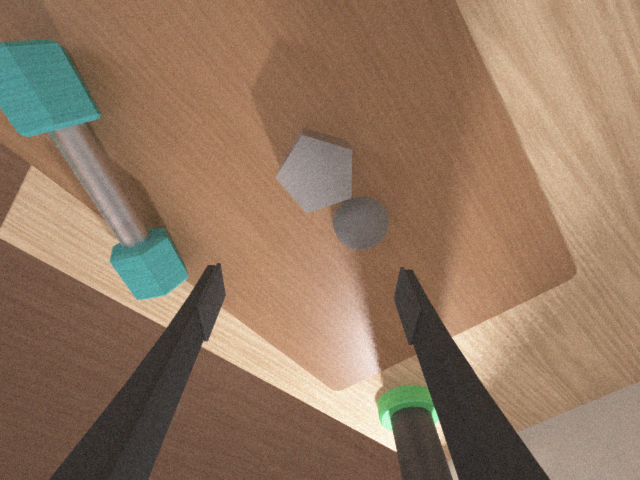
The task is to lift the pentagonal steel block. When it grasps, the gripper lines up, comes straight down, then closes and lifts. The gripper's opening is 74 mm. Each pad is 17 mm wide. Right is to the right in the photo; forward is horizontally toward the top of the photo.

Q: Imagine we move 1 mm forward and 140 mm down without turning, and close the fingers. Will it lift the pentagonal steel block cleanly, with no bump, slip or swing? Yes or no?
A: Yes

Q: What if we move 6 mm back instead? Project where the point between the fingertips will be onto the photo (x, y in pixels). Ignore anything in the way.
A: [311, 292]

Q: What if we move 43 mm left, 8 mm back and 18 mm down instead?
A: [224, 271]
